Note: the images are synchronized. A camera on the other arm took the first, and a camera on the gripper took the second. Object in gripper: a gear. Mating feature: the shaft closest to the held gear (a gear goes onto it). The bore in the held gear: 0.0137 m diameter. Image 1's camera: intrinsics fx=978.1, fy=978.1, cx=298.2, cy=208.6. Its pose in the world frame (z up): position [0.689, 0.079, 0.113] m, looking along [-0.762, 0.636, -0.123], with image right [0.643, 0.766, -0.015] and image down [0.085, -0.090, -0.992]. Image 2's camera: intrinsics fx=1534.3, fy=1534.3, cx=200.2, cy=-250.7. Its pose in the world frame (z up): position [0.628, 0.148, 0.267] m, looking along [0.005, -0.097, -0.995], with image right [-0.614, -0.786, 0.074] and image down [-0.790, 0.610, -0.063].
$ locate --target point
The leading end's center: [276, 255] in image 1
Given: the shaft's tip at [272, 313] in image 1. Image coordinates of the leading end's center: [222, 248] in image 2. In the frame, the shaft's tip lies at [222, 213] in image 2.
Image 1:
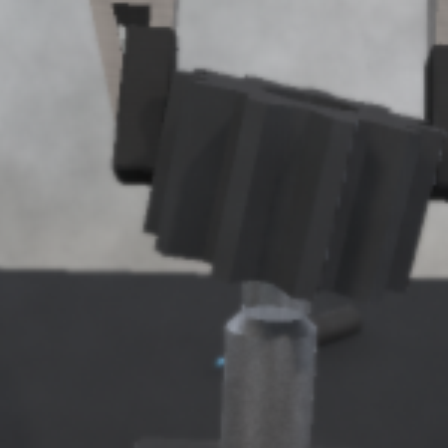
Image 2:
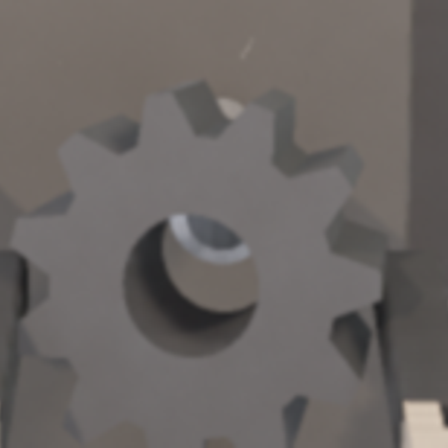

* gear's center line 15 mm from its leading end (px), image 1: [299, 152]
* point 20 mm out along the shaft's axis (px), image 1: [280, 170]
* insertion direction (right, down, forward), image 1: [-0.06, 0.99, 0.12]
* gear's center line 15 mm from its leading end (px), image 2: [202, 272]
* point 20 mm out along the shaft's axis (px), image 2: [224, 257]
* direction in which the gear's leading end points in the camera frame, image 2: [0.16, 0.15, 0.98]
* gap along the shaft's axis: 7.8 mm
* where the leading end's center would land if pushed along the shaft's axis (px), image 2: [221, 231]
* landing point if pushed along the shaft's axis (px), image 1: [272, 310]

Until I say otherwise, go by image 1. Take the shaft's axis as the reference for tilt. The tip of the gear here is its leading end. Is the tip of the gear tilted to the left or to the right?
The tip is tilted to the left.

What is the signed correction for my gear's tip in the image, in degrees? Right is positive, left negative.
9°

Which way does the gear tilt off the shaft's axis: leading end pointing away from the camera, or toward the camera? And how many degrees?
away, 5 deg

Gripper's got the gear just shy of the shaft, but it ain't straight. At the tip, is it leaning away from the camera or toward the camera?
Away

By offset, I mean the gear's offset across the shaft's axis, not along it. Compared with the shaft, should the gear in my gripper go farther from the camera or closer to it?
It should go closer to the camera.

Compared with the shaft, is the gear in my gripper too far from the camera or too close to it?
It's too far from the camera.

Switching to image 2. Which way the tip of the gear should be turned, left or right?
It should be turned to the left.

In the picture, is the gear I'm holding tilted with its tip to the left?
No

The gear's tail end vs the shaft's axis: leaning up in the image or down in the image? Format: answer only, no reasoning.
up
